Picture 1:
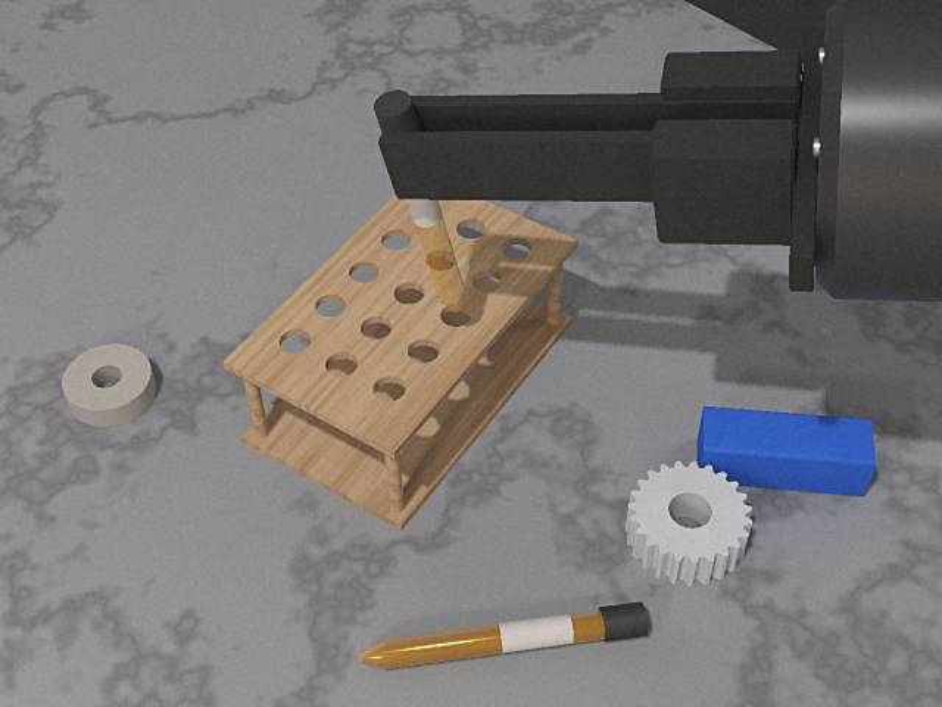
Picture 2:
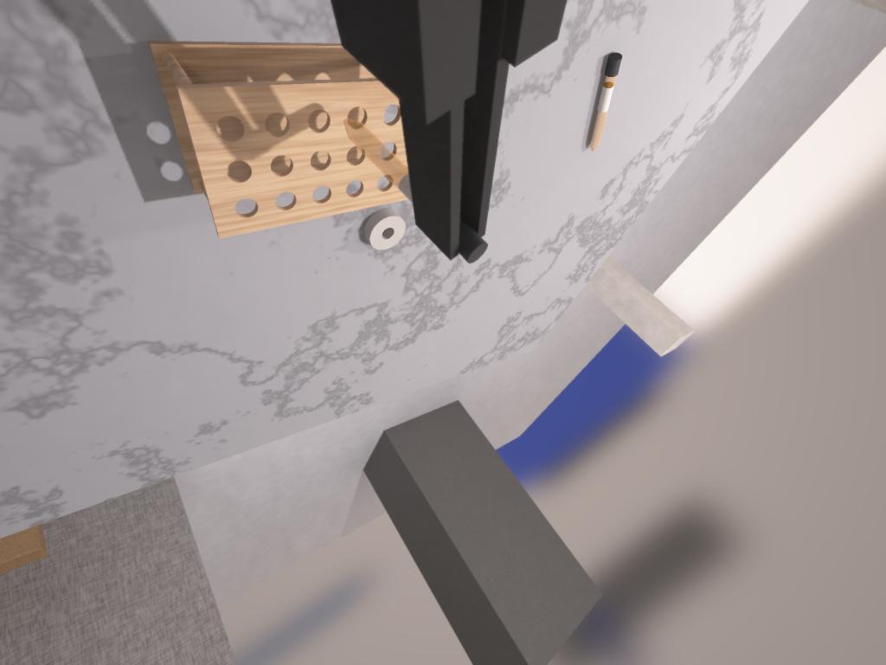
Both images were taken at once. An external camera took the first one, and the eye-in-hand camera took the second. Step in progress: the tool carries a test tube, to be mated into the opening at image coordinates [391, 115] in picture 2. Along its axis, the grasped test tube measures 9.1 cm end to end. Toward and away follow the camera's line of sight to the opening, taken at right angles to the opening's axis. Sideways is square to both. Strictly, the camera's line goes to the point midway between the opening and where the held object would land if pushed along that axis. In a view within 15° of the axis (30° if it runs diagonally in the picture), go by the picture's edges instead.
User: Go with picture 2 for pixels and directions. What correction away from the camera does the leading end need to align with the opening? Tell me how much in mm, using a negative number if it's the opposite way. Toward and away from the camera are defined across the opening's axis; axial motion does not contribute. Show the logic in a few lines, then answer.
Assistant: Picture 2: leading end at (345, 121), opening at (391, 115)
Picture 1: leading end at (456, 309), opening at (389, 388)
Let g be the gap along the axis, d the offset away from picture 2's camera, and s the offset to the right in picture 2
s ≈ -17.5 mm
In picture 2 it looks -14.2 mm out along the axis: 0.64 g + 0.77 d + 0.04 s = -14.2
In picture 1 it looks 24.8 mm across the axis (right is positive): -0.99 d + 0.14 s = 24.8
Solving: g = 12.0 mm, d = -27.5 mm
Answer: 27.5
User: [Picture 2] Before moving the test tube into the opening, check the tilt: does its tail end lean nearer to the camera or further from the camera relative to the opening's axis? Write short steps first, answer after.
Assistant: Leading end at (345, 121)
50 mm back along its center line: (414, 189)
If it were straight, that would be at (401, 181)
The difference has a component of 16.1 px further from the camera
At about 1.74 px/mm, that's 16.1 / 1.74 = 9.3 mm
Its tail end leans asin(9.3 / 50) = 11° that way, so its leading end points nearer to the camera
Answer: further
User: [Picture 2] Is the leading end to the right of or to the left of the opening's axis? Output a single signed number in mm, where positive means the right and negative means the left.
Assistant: -17.5
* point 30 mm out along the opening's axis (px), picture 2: (422, 144)
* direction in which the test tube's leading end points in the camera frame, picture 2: [-0.65, -0.72, 0.25]
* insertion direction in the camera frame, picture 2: [-0.57, -0.71, 0.42]
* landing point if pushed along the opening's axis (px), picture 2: (333, 108)
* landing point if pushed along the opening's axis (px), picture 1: (457, 334)
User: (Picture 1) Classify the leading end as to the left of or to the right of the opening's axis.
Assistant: right
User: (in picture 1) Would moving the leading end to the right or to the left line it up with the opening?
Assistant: left
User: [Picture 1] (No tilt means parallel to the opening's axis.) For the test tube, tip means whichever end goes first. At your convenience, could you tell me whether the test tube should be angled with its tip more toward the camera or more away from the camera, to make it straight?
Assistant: Toward
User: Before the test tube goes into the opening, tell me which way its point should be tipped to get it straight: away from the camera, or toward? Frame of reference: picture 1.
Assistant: Toward
